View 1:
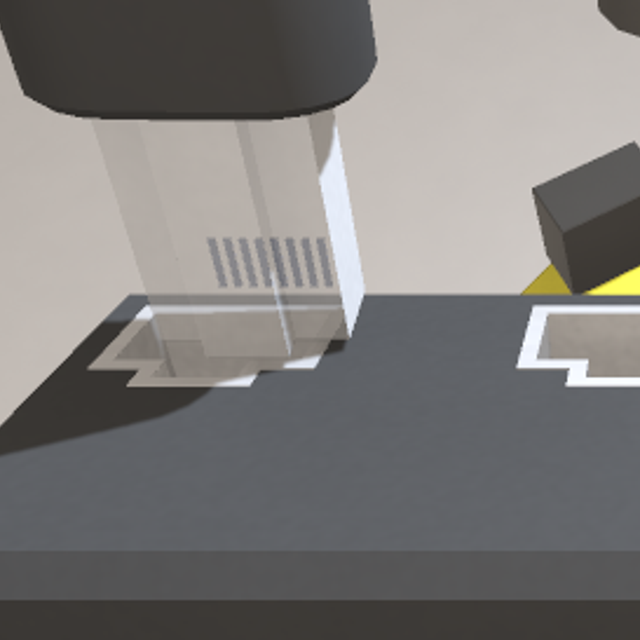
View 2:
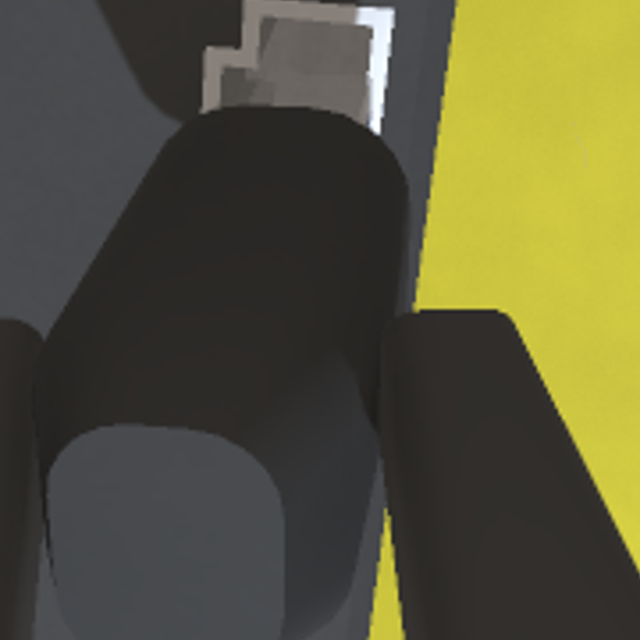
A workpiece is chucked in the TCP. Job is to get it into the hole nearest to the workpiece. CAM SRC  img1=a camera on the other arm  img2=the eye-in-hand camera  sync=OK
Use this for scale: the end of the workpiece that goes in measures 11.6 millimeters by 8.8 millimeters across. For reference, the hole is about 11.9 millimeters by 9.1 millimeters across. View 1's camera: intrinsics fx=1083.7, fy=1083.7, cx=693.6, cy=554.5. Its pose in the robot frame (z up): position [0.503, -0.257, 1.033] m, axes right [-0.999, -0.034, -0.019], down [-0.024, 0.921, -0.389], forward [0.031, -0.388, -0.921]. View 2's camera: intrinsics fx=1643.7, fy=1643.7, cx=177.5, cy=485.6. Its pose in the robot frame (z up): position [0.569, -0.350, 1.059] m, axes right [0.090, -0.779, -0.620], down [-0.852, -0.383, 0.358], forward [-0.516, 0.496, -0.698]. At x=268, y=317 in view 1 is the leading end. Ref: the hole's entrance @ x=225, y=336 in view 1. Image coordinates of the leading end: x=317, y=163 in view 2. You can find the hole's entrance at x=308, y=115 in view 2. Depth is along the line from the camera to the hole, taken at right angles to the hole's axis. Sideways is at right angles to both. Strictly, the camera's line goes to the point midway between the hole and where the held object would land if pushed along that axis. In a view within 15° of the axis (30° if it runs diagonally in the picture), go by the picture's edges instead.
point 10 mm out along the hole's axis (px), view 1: x=181, y=183
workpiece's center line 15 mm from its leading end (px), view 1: x=210, y=79
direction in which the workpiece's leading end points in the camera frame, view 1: [-0.04, 0.76, 0.65]
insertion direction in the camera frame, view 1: [0.00, 0.79, 0.61]
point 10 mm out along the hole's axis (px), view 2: x=292, y=169
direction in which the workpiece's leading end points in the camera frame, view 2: [0.21, -0.53, 0.82]
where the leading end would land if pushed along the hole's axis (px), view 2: x=318, y=158
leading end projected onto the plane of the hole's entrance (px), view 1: x=271, y=329
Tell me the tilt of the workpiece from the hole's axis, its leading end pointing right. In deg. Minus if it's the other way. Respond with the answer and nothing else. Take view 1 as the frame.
-1
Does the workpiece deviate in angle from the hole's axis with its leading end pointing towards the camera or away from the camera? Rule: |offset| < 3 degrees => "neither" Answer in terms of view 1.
away
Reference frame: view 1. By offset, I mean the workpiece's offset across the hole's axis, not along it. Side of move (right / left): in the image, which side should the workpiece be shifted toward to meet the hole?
Left
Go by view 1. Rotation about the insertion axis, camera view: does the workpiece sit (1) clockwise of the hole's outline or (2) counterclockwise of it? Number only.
2
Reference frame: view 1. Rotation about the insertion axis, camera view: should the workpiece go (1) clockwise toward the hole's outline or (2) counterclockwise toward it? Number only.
1
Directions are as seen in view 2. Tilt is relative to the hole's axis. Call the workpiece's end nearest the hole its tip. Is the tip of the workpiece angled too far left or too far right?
Too far right
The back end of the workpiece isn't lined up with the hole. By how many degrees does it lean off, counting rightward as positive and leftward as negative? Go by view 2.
-3°
